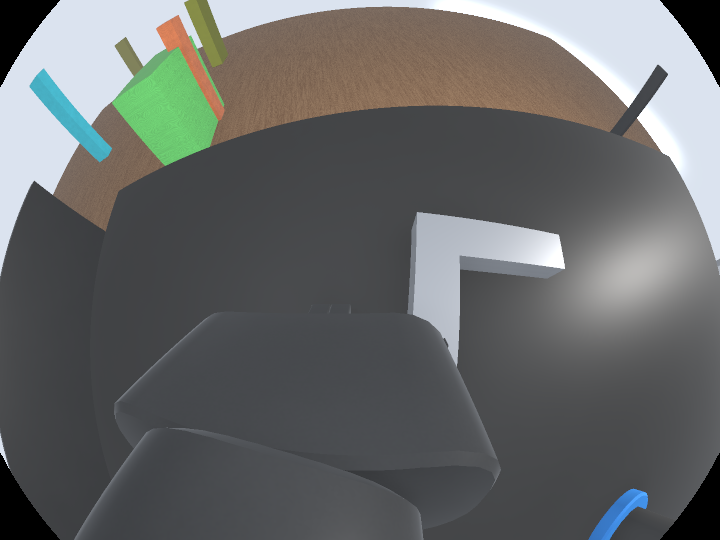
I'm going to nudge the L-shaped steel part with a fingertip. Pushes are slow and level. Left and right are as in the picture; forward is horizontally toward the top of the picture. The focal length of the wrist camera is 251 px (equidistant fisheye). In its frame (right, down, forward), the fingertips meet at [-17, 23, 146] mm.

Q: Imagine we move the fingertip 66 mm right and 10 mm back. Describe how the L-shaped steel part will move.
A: It slides, and turns counterclockwise by about 20° (seen from above).
